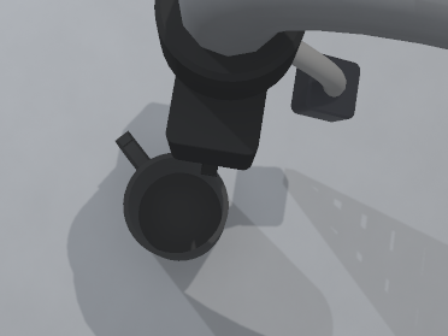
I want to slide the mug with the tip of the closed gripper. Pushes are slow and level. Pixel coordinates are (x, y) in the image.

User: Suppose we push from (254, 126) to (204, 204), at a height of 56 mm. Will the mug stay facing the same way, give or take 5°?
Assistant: No
